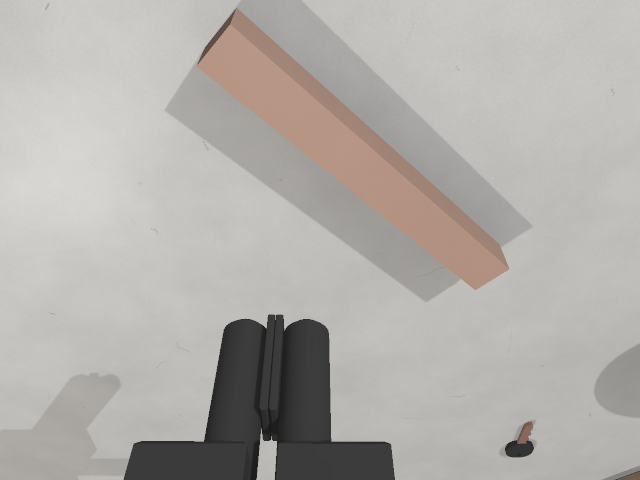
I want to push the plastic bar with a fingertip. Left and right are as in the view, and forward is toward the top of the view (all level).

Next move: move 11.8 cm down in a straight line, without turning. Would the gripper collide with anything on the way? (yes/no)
yes
